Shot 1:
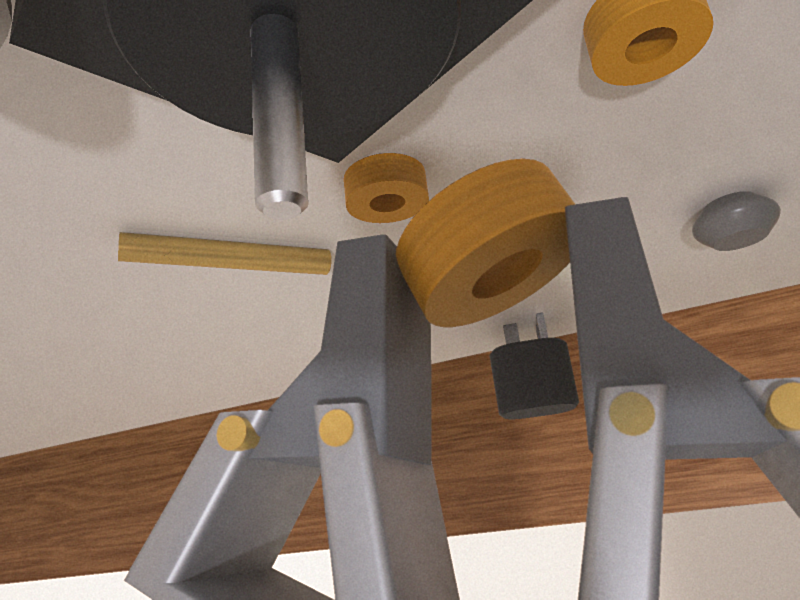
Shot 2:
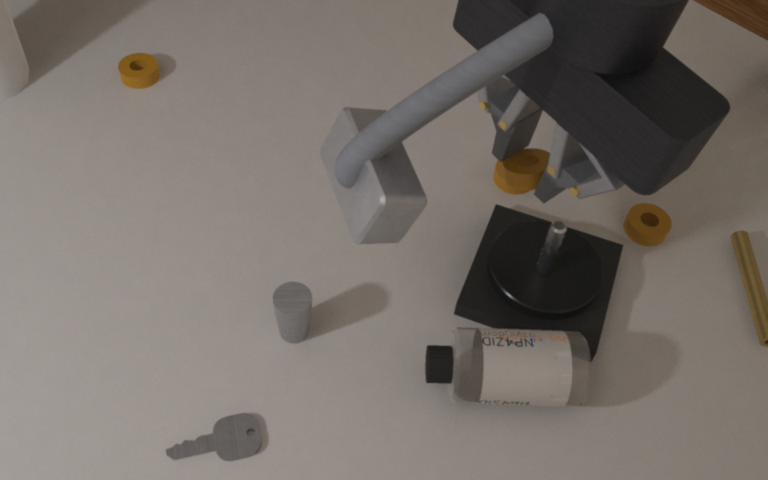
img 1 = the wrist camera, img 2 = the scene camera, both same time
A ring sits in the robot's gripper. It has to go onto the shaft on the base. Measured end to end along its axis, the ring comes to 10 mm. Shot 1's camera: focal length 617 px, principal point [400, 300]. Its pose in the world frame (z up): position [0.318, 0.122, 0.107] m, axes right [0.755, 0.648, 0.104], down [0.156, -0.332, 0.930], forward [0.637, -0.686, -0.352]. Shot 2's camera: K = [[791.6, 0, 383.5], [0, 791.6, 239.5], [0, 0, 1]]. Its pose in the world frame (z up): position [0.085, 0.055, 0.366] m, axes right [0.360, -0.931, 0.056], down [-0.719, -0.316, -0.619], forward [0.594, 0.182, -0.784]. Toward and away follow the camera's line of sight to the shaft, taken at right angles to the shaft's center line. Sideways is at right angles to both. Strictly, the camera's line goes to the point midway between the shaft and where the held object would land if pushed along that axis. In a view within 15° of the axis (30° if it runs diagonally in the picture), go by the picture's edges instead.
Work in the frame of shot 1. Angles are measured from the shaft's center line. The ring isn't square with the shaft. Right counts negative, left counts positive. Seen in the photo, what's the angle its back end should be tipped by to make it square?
19°

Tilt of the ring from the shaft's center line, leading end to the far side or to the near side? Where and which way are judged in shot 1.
far side

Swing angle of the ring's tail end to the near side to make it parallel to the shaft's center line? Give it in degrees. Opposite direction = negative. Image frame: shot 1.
-6

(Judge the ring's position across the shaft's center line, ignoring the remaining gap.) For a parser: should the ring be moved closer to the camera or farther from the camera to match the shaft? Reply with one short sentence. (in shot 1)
It should be moved farther from the camera.
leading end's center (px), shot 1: [474, 222]
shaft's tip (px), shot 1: [282, 210]
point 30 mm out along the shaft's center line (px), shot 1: [290, 397]
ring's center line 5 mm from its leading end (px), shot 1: [490, 248]
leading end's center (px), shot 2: [529, 177]
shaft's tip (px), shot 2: [559, 225]
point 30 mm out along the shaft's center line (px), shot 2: [573, 186]
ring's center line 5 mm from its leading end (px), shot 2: [528, 169]
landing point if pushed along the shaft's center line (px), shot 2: [526, 187]
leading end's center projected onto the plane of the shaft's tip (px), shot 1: [466, 178]

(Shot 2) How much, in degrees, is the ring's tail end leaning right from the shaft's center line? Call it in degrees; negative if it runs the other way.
-17

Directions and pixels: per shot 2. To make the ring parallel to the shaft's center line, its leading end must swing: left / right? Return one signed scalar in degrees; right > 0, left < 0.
-17

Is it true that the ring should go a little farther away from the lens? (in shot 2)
No
